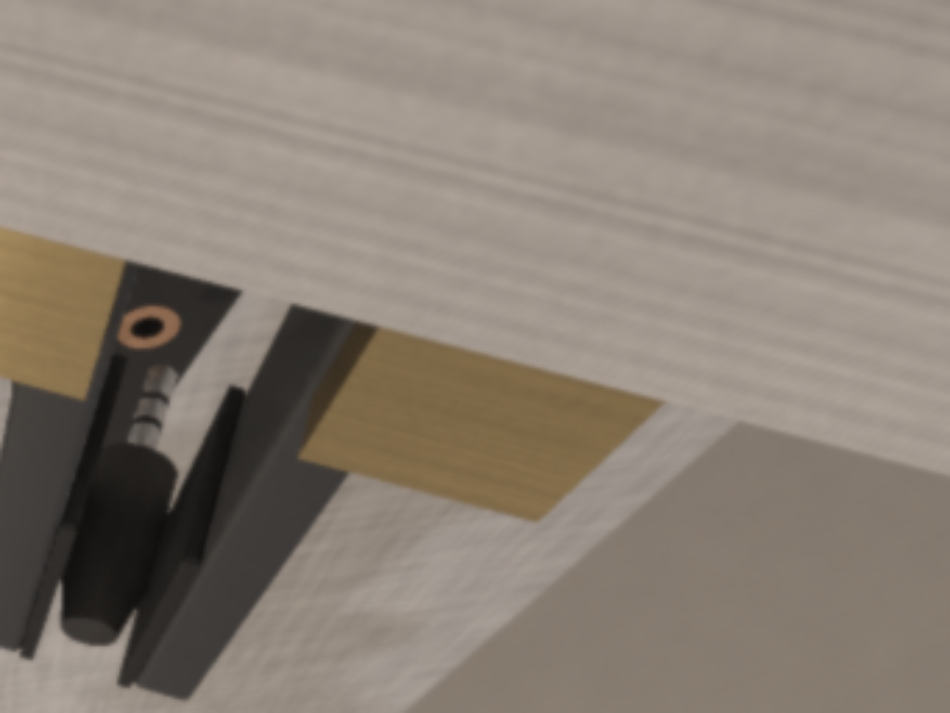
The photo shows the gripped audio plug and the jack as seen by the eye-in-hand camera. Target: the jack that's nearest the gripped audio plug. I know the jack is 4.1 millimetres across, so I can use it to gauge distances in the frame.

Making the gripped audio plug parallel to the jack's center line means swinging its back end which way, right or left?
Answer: Right

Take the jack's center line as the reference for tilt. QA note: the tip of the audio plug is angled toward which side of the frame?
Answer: Right

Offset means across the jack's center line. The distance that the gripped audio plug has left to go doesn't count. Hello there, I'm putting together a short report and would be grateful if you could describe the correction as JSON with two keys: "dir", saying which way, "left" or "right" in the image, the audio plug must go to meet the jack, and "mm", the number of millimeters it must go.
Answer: {"dir": "left", "mm": 1.5}

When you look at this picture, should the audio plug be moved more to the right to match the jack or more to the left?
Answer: left

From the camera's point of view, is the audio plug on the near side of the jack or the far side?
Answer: The far side.

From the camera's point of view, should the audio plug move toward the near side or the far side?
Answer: Toward the near side.
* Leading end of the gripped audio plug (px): (163, 371)
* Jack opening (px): (147, 327)
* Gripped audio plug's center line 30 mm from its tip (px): (101, 588)
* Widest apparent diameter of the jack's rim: 35 px
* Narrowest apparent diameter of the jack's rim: 22 px
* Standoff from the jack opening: 5.4 mm
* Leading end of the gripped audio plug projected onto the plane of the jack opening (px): (160, 333)
